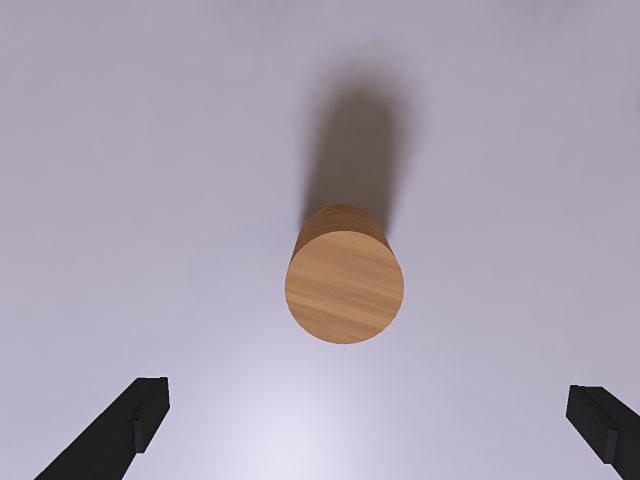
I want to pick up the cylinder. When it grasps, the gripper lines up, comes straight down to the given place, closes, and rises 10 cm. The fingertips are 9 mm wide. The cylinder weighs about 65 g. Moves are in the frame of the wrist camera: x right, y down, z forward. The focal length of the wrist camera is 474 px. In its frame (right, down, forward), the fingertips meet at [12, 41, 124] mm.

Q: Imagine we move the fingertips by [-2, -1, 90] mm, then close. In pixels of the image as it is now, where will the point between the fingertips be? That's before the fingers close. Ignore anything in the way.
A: [342, 327]

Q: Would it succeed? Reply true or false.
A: false

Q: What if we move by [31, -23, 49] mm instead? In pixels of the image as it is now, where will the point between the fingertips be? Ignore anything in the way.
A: [438, 287]

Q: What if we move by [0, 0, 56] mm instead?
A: [351, 347]

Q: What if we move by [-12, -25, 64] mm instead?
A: [321, 280]

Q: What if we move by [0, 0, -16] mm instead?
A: [373, 420]

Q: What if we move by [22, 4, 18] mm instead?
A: [435, 390]

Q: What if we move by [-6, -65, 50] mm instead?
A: [337, 174]

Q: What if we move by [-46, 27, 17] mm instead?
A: [207, 469]
